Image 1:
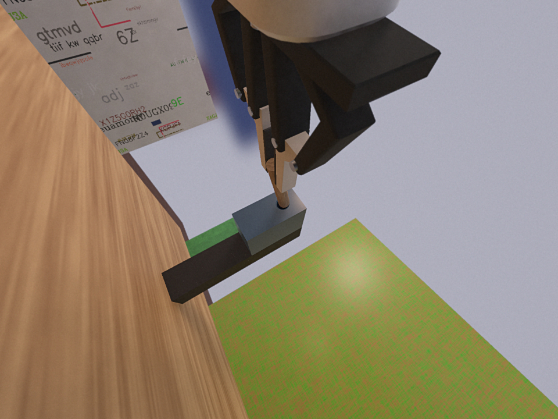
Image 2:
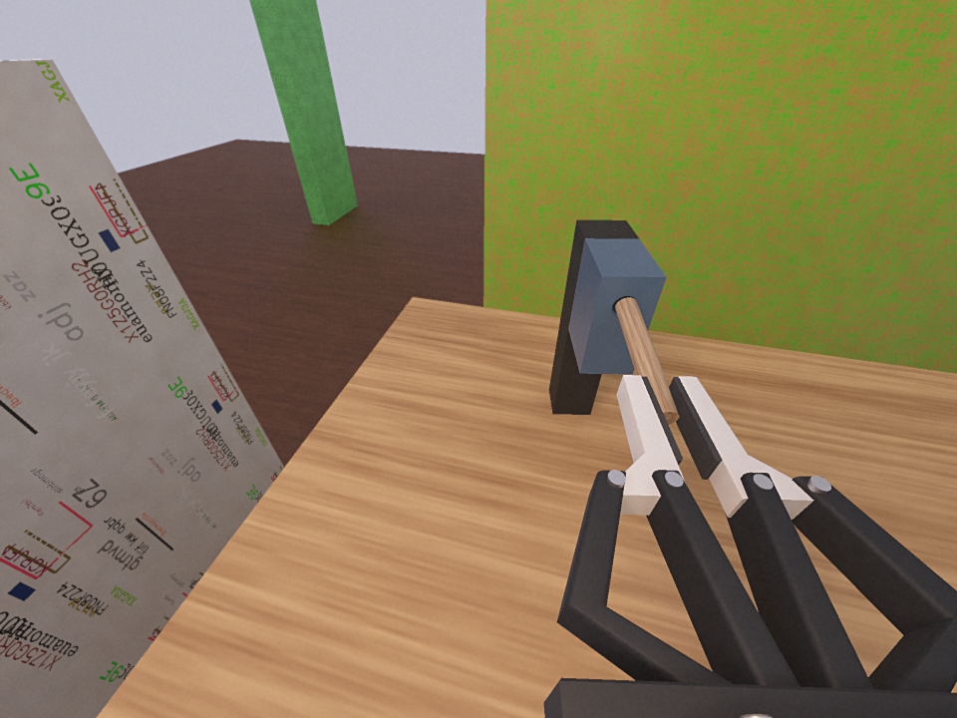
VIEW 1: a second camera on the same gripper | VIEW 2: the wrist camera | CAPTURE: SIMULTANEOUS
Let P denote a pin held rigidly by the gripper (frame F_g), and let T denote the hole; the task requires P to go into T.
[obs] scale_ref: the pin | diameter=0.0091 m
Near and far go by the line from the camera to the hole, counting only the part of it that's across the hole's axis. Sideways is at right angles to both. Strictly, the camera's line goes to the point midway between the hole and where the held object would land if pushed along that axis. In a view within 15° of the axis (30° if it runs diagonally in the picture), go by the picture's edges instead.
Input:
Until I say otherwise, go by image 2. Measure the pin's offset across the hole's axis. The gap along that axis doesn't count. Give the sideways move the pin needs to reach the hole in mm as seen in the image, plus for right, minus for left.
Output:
-0.9 mm
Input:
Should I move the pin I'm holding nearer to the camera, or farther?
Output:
I should move it farther.
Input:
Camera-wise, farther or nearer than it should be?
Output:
Nearer
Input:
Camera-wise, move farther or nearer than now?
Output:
Farther
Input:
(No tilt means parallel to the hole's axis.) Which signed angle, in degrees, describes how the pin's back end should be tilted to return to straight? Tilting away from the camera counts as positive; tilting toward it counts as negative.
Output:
-9°
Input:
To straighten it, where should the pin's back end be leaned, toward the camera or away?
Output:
It should be leaned toward the camera.
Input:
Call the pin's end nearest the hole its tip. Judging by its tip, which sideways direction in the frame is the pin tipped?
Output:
Right
